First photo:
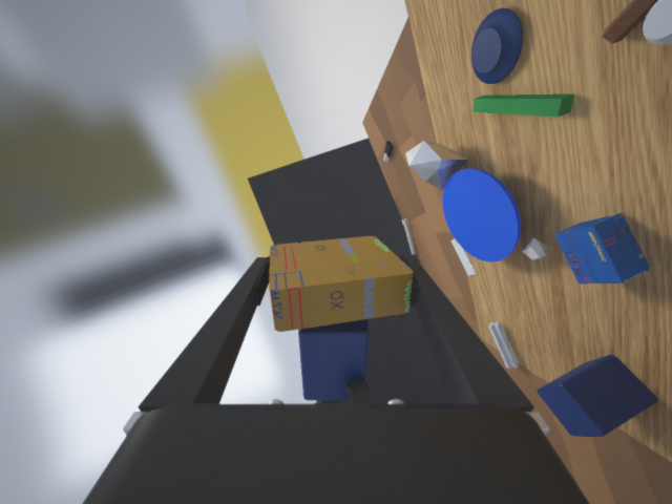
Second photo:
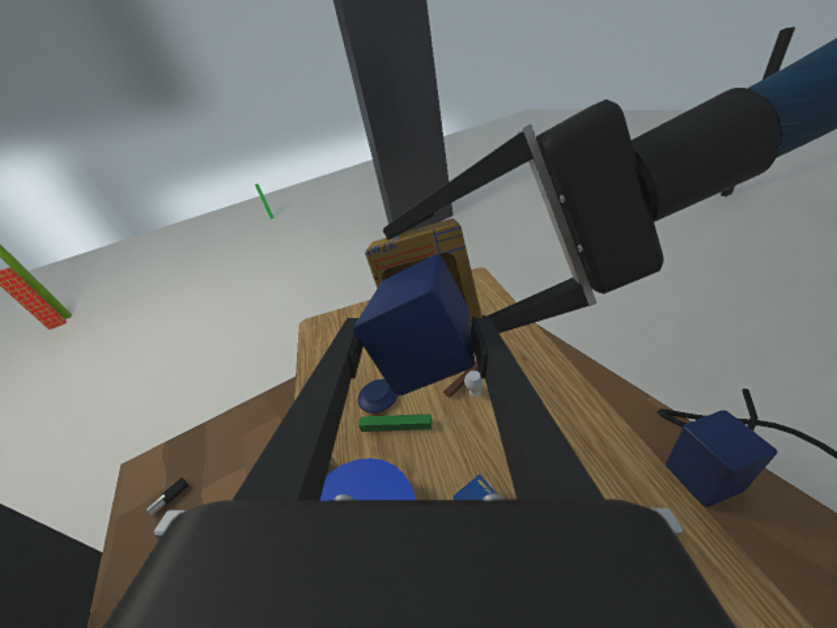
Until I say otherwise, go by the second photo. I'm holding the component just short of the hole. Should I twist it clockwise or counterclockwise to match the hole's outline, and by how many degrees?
Clockwise, 12 degrees.
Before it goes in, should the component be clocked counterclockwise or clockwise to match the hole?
clockwise
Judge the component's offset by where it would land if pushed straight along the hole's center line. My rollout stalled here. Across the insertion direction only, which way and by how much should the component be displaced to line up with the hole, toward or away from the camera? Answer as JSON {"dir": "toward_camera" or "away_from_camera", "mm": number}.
{"dir": "away_from_camera", "mm": 3.4}
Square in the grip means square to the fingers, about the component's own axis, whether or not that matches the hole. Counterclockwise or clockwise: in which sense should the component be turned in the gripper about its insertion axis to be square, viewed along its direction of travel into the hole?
Clockwise
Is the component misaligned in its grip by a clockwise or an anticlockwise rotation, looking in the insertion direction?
Anticlockwise
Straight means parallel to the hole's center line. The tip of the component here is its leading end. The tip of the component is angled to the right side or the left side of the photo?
It is angled to the right side.
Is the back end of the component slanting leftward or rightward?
It slants leftward.
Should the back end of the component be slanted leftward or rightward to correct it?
It should be slanted rightward.
